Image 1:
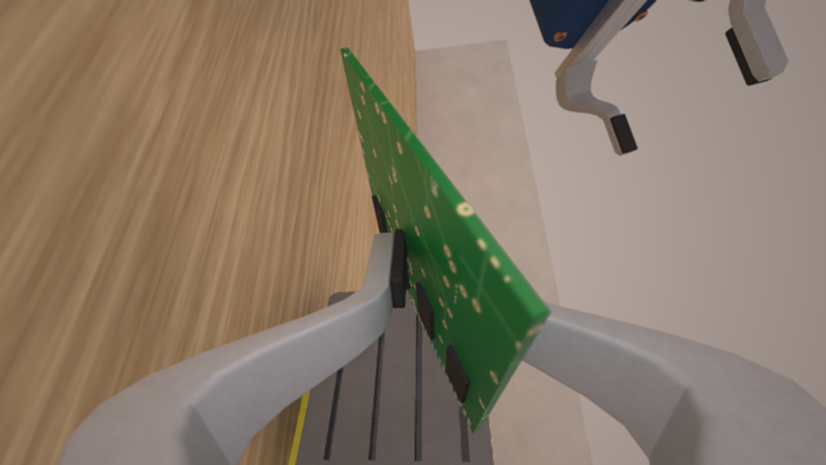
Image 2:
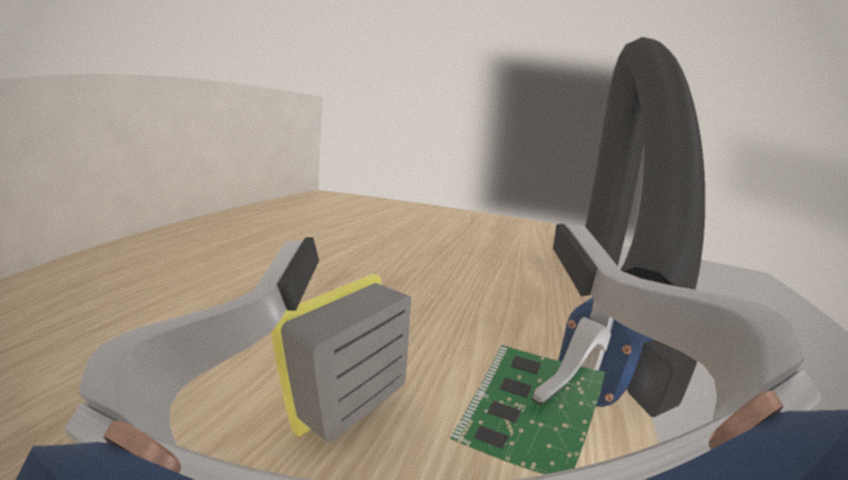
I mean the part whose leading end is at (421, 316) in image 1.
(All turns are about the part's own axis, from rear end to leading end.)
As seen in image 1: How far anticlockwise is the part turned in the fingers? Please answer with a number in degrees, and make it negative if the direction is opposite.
22
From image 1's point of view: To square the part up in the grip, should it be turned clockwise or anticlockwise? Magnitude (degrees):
clockwise, 22°
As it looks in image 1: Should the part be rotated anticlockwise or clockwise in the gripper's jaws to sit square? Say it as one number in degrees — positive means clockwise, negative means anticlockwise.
22
